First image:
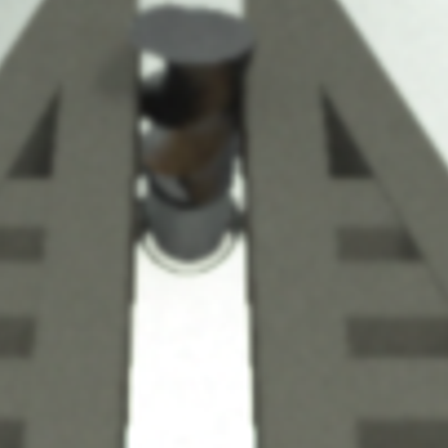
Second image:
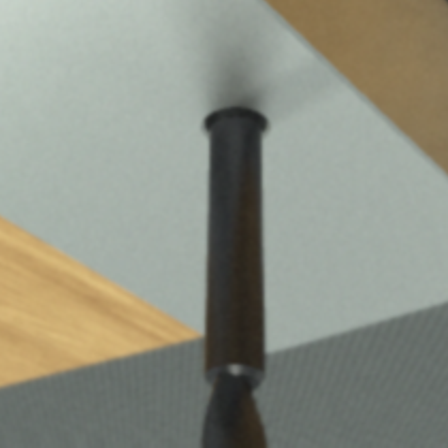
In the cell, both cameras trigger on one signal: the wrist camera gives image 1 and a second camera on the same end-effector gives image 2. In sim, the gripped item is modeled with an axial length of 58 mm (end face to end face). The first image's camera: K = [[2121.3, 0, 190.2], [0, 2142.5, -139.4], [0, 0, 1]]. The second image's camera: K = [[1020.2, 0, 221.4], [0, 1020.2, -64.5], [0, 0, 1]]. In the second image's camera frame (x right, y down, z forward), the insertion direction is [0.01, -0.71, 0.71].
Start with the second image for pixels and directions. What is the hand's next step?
It's lined up and straight, so guide it straight in.
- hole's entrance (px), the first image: (188, 221)
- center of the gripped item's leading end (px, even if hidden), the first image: (188, 224)
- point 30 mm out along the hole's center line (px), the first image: (187, 145)
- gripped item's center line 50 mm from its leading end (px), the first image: (190, 74)
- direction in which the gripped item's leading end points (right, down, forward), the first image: [0.00, 0.30, 0.95]
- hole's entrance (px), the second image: (235, 127)
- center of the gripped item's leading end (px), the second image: (235, 127)
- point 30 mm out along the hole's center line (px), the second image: (235, 429)
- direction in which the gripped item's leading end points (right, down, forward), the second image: [0.01, -0.71, 0.71]
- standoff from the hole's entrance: 0.2 mm
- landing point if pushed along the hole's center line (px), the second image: (235, 126)
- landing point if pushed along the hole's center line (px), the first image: (188, 225)

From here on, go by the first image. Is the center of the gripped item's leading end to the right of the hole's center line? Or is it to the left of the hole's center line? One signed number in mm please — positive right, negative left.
0.0
